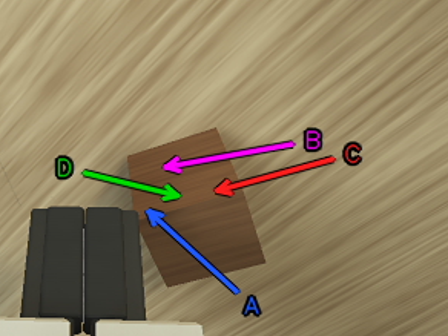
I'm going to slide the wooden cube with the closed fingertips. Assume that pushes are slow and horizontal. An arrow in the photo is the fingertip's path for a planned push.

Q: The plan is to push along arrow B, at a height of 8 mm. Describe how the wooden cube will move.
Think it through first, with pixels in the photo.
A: The push goes from (291, 144) to (166, 167).
In the photo, it goes mostly left.
The center of mass is at (192, 206). Projected to the push's height, it's at (187, 188).
The push's line passes above the center of mass.
Pushing left, above the center of mass, turns it counterclockwise.
Answer: It slides, and turns counterclockwise by about 50° (seen from above).
